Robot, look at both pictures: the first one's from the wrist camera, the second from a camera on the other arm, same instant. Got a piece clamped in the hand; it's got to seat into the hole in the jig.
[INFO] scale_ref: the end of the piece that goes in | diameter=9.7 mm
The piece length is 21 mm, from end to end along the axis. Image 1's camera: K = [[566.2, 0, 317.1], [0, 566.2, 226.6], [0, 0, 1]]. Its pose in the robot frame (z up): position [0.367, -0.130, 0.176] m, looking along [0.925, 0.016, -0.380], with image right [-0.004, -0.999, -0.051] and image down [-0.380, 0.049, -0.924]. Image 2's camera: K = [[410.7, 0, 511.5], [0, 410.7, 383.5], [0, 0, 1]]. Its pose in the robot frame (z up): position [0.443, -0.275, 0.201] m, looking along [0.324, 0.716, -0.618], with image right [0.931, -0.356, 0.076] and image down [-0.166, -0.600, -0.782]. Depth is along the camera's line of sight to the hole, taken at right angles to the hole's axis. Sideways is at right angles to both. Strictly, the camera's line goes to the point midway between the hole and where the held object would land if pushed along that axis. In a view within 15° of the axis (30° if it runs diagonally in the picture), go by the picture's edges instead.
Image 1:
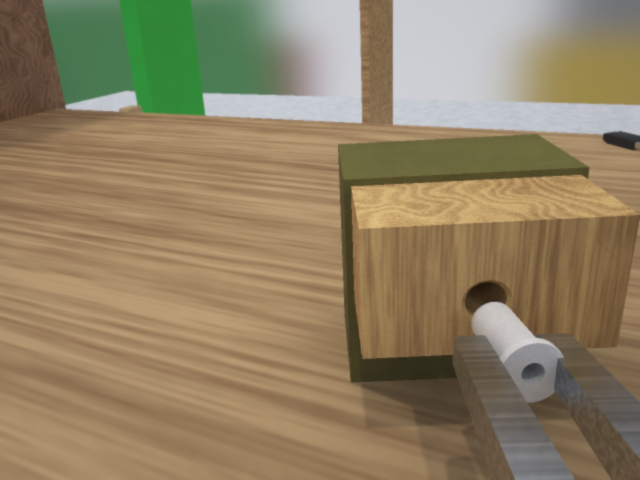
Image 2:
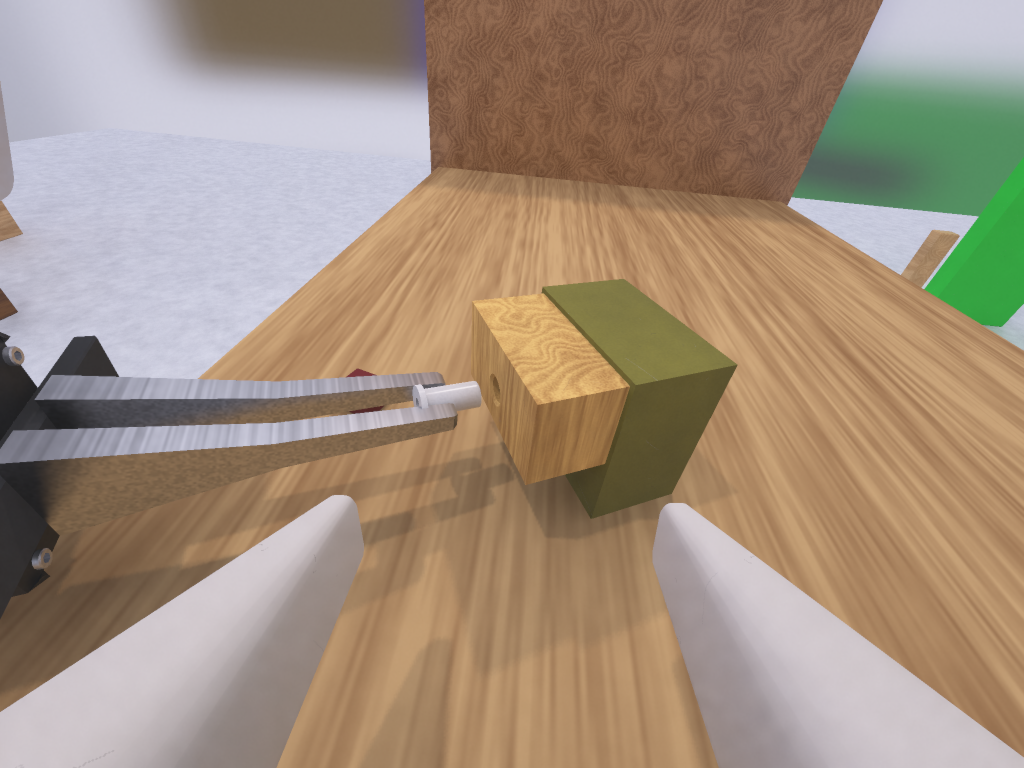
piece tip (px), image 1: [492, 321]
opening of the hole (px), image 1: [487, 302]
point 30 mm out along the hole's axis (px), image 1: [531, 382]
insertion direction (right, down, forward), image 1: [0.00, -0.38, 0.92]
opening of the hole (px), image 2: [494, 390]
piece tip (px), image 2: [476, 394]
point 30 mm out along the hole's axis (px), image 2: [411, 405]
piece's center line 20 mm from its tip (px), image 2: [421, 403]
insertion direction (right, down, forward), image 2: [0.93, -0.17, 0.32]
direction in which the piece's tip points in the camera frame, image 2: [0.90, -0.15, 0.42]
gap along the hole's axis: 6.8 mm
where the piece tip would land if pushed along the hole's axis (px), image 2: [494, 390]
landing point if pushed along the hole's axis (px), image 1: [484, 306]
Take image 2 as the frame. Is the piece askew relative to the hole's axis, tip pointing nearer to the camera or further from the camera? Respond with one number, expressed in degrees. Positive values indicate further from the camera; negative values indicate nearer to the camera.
6
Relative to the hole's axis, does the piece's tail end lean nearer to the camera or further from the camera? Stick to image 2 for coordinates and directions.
nearer
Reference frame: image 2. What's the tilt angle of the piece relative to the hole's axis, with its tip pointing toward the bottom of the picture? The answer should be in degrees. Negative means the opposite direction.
0
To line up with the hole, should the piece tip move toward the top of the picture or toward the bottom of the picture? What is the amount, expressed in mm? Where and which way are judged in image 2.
up, 0.2 mm
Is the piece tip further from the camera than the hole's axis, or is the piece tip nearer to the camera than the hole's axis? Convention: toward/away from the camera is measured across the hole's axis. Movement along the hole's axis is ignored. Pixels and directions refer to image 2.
further
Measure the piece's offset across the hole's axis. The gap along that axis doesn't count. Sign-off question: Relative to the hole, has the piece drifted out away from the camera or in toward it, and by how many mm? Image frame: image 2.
Out away from the camera, 1.1 mm
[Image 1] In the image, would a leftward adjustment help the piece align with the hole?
No
